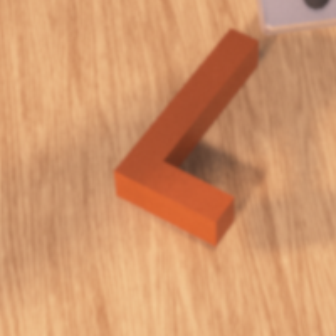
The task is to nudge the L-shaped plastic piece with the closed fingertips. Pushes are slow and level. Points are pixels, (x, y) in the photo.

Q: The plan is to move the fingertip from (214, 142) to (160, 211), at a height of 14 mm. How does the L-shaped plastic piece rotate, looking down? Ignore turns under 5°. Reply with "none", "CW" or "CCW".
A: CW
